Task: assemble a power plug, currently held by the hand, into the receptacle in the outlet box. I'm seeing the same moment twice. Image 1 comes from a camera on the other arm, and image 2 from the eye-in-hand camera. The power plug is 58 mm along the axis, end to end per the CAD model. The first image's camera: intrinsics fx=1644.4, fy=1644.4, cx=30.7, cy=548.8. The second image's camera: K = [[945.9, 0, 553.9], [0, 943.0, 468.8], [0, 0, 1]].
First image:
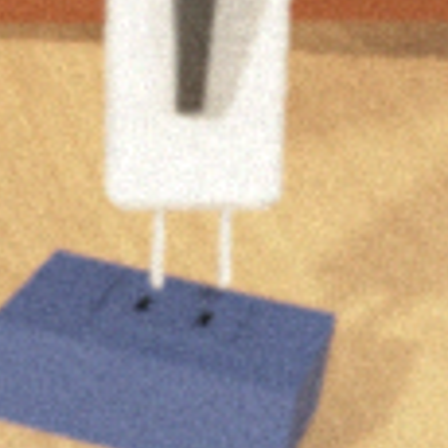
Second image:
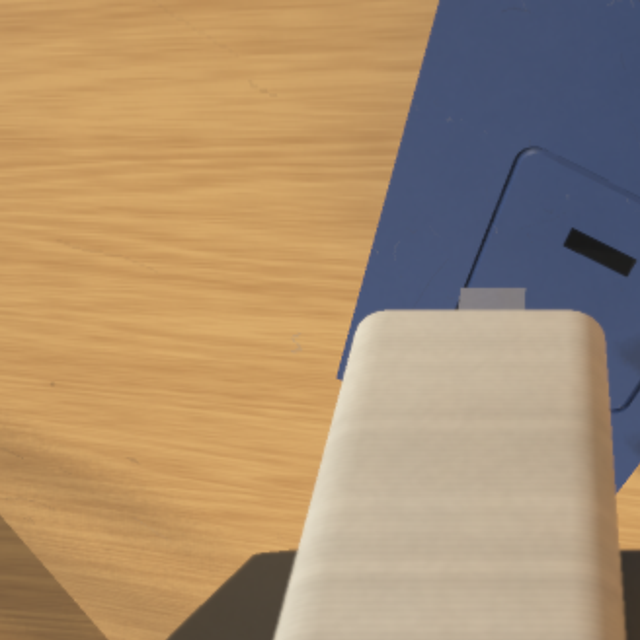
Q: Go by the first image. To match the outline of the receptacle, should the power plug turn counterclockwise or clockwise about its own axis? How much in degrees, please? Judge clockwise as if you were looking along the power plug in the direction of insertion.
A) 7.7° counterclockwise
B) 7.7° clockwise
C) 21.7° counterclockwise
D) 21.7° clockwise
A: D
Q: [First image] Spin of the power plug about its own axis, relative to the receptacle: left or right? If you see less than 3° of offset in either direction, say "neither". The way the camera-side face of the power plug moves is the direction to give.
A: right
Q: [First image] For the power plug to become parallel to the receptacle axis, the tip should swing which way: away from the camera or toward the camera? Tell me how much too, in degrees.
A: 14.3° away
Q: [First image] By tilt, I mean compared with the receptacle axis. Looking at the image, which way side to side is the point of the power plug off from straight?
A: Right
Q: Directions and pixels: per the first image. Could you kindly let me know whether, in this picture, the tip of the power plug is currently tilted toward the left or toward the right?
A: The tip is tilted toward the right.
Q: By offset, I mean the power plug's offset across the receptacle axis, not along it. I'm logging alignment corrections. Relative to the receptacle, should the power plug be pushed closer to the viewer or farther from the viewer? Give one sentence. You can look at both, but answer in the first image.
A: It should be pushed farther from the viewer.
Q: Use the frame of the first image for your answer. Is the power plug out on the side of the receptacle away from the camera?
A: No
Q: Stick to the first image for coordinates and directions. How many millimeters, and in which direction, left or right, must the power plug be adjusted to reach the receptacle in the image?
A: 2.1 mm, left
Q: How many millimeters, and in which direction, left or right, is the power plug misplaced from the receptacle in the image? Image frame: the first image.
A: 2.1 mm, right
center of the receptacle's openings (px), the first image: (174, 311)
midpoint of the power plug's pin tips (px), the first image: (189, 285)
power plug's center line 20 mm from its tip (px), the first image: (191, 178)
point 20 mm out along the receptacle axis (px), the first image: (188, 215)
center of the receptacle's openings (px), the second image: (577, 295)
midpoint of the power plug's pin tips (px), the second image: (496, 345)
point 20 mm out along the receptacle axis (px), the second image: (523, 425)
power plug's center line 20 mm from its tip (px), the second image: (486, 479)
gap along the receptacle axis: 0.0086 m
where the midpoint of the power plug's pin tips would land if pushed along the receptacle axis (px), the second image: (520, 294)
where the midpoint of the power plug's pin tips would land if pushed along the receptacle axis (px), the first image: (182, 325)
